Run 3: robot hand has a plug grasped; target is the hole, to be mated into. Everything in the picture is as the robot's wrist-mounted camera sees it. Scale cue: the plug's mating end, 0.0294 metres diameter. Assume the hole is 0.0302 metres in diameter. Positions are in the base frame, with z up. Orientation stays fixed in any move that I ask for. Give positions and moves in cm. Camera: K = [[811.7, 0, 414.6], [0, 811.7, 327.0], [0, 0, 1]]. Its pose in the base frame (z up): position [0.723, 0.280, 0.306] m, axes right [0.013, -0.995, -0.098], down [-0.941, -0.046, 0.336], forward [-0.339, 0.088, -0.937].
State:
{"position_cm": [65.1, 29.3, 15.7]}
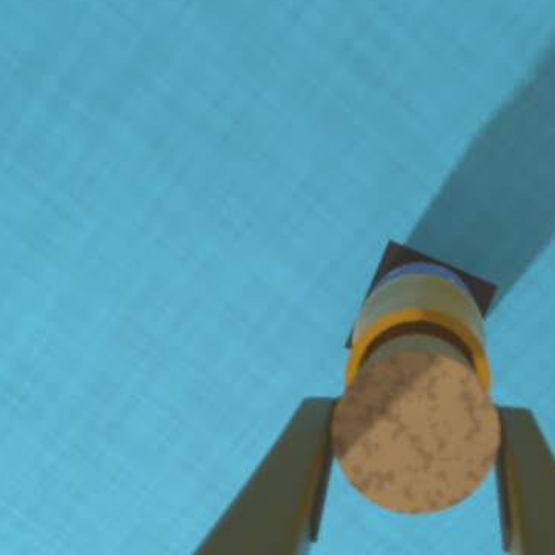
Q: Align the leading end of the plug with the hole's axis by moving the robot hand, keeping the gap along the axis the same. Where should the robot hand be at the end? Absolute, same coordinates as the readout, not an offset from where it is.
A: [65.1, 29.3, 15.7]
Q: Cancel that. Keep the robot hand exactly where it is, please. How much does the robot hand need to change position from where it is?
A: [0.0, 0.0, 0.0]
